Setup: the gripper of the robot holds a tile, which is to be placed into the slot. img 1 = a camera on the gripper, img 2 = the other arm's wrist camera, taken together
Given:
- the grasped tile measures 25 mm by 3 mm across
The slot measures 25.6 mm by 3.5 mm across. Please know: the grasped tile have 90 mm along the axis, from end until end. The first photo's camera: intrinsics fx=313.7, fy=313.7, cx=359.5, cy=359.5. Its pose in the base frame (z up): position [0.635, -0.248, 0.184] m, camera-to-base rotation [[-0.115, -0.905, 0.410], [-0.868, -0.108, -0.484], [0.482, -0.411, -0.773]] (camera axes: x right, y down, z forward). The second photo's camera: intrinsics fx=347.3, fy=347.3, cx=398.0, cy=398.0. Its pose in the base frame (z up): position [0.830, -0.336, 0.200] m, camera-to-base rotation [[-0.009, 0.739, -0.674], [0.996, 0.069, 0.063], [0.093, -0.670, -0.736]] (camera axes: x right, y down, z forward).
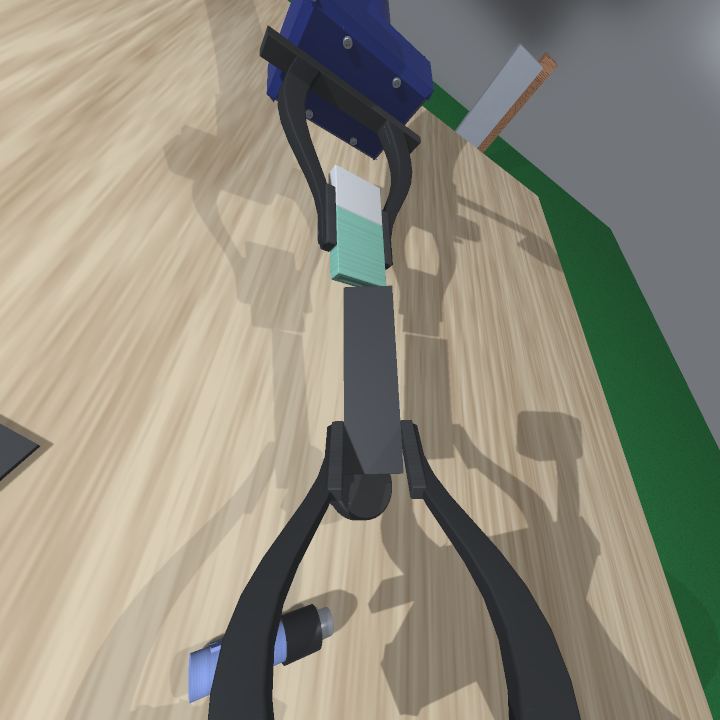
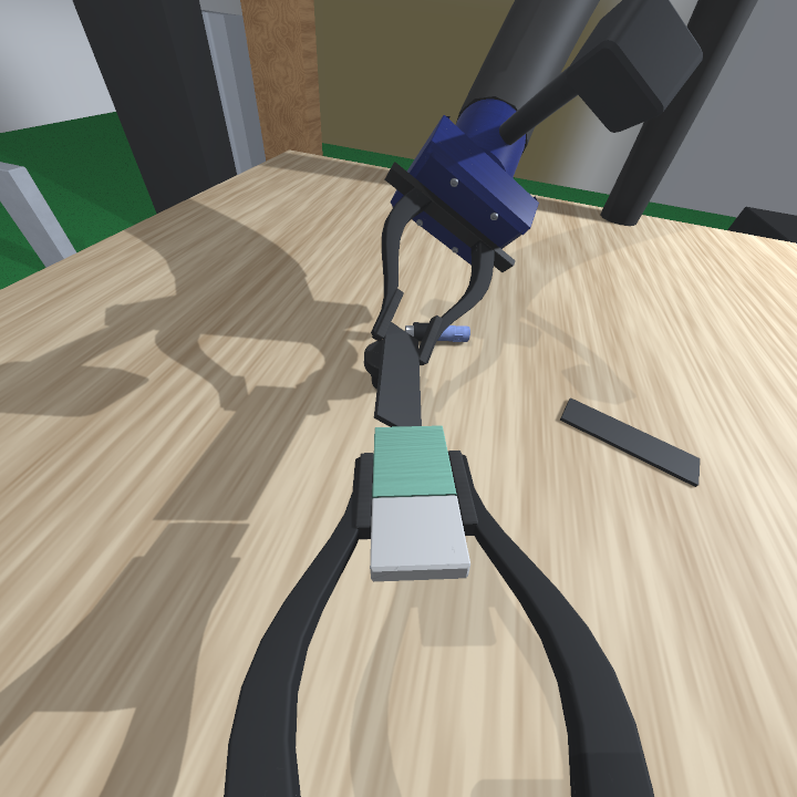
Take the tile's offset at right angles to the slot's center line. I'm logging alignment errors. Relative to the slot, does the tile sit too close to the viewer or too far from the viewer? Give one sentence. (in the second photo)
It sits too close to the viewer.
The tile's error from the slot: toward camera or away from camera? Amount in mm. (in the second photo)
Toward camera, 1 mm.
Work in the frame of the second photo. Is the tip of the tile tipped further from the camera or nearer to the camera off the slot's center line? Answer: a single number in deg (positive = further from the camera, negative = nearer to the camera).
+2.5
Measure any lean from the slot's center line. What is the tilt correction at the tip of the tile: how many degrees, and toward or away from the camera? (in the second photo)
2.5° toward the camera
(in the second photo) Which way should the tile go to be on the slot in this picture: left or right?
right
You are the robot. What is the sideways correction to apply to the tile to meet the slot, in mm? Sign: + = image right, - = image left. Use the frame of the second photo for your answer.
+4 mm
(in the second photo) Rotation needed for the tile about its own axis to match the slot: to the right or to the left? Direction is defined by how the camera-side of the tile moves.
left
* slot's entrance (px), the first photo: (359, 283)
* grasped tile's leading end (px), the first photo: (367, 287)
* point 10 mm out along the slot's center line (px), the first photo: (360, 301)
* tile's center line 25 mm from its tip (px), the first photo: (369, 332)
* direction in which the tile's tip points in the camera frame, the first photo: [-0.02, -0.95, 0.31]
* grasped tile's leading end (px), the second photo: (398, 429)
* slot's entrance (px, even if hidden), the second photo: (408, 432)
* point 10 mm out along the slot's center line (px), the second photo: (407, 418)
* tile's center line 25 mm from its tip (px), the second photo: (399, 394)
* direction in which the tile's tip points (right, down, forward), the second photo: [-0.02, 0.63, -0.77]
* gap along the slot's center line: 1 mm
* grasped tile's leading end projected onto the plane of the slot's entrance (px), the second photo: (398, 431)
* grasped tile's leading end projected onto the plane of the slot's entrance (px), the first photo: (367, 285)
